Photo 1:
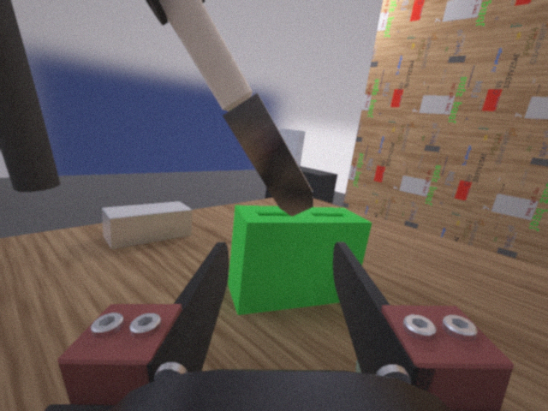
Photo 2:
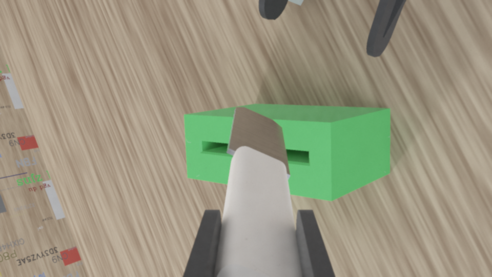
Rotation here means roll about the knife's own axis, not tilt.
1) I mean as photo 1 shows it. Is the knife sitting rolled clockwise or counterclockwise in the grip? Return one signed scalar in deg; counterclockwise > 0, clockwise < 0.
-25

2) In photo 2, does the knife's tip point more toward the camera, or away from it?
Away
